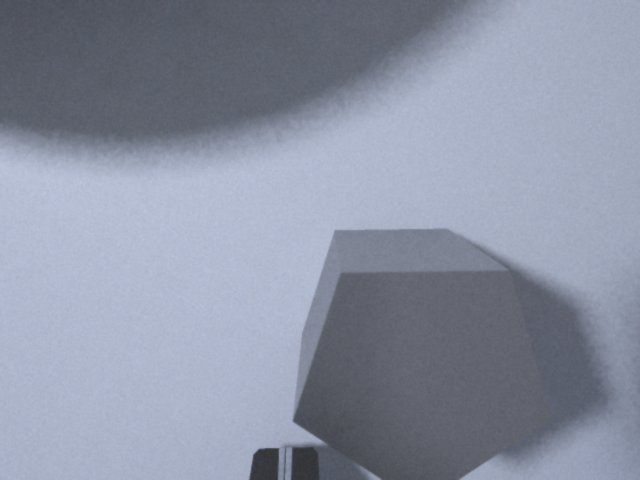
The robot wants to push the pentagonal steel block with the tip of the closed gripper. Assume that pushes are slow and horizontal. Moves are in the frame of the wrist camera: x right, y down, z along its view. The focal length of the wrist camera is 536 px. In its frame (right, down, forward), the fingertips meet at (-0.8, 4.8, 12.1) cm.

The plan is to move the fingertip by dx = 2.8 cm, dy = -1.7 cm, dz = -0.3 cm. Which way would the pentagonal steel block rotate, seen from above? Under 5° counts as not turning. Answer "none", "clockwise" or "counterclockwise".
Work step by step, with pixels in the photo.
The push goes from (286, 453) to (412, 382).
In the photo, it goes mostly right.
The center of mass is at (403, 334). Projected to the push's height, it's at (393, 312).
The push's line passes below the center of mass.
Pushing right, below the center of mass, turns it counterclockwise.
Answer: counterclockwise
